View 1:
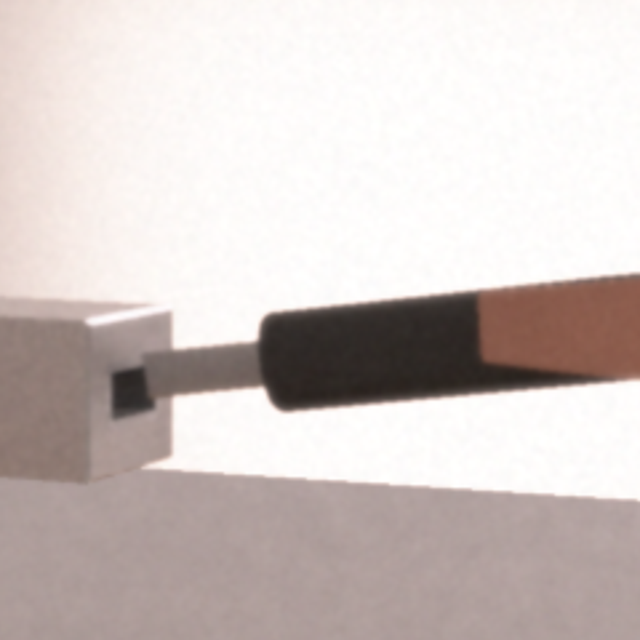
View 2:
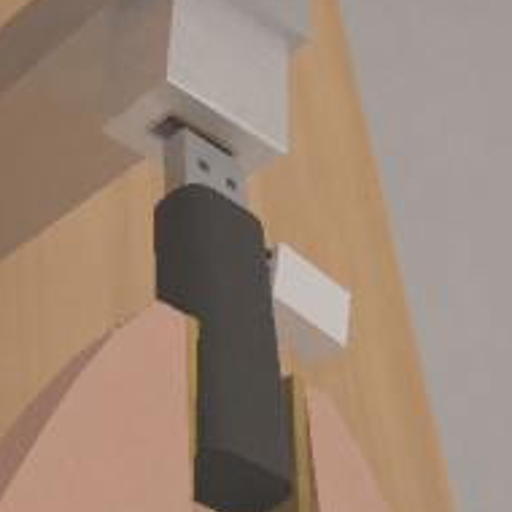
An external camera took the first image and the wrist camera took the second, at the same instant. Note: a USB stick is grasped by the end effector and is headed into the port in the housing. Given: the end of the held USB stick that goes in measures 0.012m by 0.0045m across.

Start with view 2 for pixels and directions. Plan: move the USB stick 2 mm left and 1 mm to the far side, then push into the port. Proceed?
Not yet. Tilt the USB stick's back end 5 degrees left and 7 degrees to the far side, pivoting on its leading end. Turn it 2 degrees counterclockwise, as seen from its back end. Then make that move, and guide it straight in.
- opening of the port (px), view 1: (133, 391)
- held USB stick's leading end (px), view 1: (166, 373)
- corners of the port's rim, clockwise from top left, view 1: (110, 372), (155, 362), (155, 409), (110, 421)
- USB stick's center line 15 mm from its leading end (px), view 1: (315, 358)
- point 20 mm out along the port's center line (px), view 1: (334, 403)
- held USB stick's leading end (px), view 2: (204, 154)
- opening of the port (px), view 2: (192, 141)
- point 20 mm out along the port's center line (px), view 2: (184, 259)
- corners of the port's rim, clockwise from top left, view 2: (149, 130), (170, 114), (234, 153), (213, 167)
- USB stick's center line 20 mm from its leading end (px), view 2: (212, 265)
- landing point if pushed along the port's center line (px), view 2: (205, 137)
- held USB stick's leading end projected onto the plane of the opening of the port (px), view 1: (135, 371)
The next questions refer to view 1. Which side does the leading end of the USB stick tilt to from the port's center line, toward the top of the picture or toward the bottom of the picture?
down
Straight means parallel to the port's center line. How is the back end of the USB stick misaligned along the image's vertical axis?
Tilted up
